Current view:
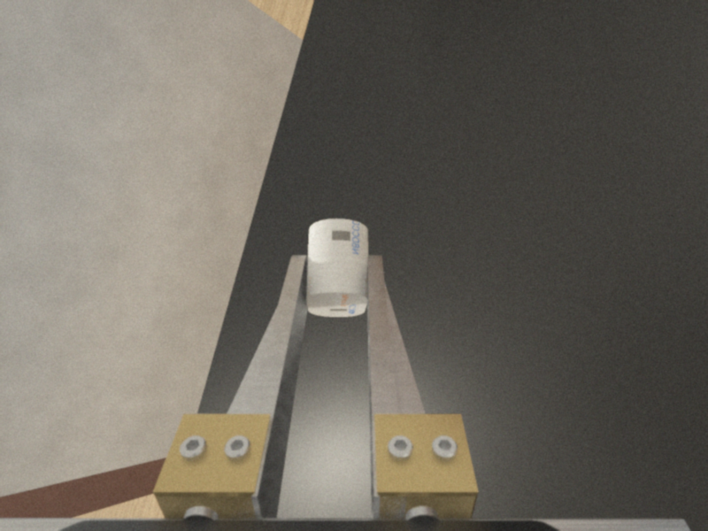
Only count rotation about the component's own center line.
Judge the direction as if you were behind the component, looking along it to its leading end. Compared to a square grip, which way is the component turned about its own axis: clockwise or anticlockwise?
clockwise
